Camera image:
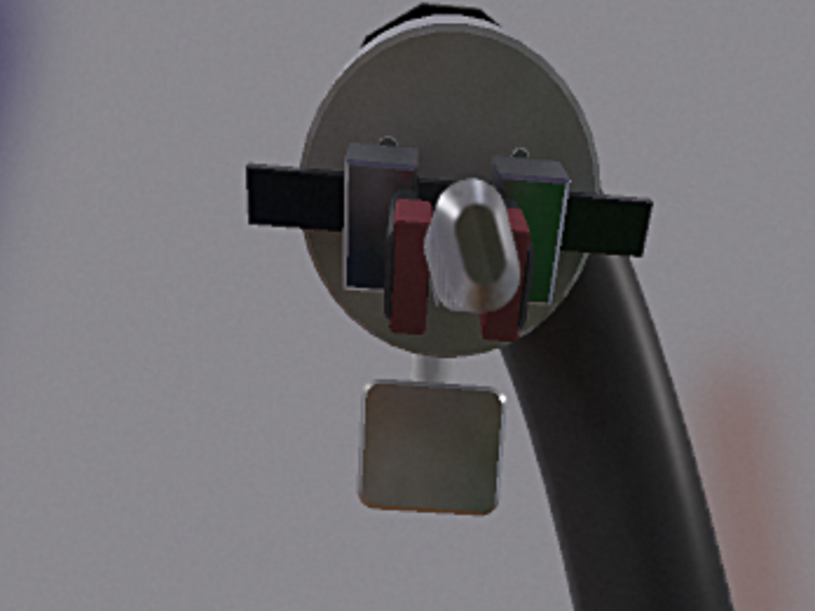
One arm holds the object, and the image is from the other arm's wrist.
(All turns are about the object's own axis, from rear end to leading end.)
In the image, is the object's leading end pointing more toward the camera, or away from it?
toward
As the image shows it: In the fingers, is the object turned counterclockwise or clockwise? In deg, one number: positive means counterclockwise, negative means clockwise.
21
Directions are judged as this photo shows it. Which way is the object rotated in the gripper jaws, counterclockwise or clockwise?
counterclockwise
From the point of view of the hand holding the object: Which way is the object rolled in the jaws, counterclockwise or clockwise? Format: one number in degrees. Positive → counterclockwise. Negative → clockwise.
-21
